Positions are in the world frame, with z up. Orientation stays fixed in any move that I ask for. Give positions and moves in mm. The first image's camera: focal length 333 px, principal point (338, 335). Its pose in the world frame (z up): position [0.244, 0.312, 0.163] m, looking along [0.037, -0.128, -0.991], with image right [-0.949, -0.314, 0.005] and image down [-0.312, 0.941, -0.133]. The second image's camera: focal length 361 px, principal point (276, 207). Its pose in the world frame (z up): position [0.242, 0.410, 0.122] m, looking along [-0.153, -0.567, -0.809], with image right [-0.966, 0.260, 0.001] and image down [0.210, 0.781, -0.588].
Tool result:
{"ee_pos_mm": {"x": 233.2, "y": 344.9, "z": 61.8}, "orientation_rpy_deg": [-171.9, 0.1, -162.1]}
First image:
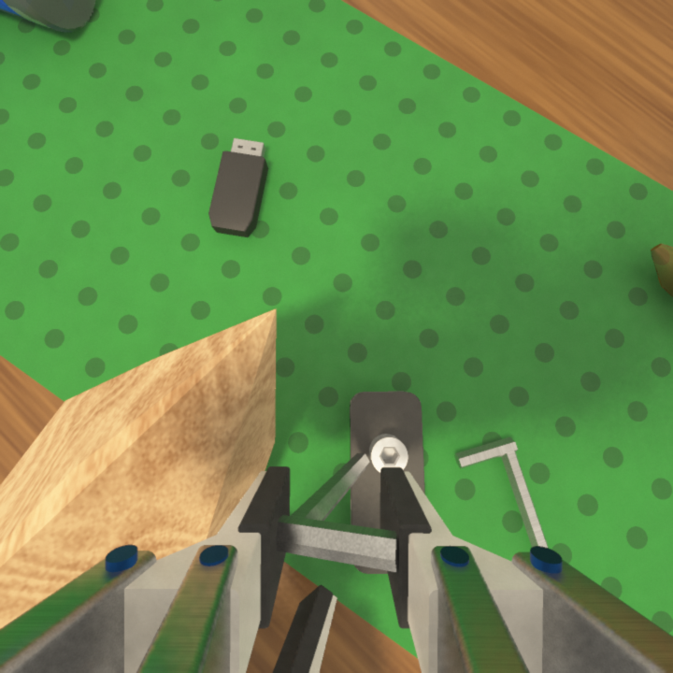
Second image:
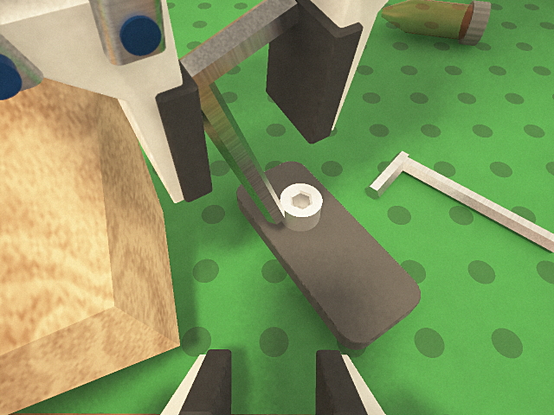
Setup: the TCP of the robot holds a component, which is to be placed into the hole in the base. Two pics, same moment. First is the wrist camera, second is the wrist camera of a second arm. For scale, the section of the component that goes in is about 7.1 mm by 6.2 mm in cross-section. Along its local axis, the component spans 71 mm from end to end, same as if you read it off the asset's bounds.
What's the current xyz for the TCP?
{"x": 233.2, "y": 344.9, "z": 61.8}

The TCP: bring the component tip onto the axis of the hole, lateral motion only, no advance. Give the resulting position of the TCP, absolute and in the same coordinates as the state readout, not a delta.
{"x": 222.3, "y": 339.7, "z": 61.8}
